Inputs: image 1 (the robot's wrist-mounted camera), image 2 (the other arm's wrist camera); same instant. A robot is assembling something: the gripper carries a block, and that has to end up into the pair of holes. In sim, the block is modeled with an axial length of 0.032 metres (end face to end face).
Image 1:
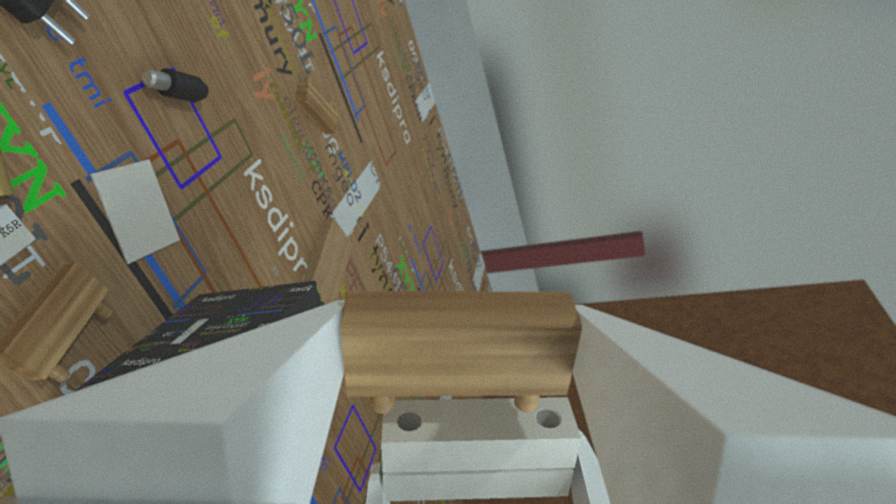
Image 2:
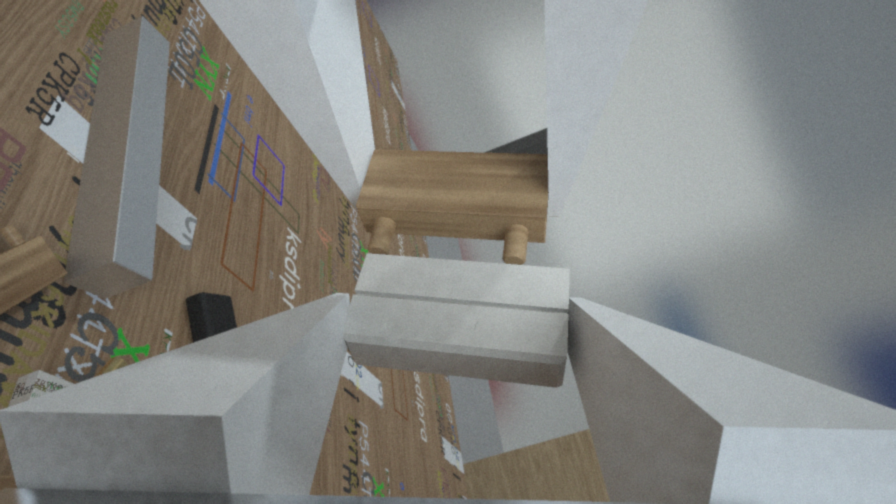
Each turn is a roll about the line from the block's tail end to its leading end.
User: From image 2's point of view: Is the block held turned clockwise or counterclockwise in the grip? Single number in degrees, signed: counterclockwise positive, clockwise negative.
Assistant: -3
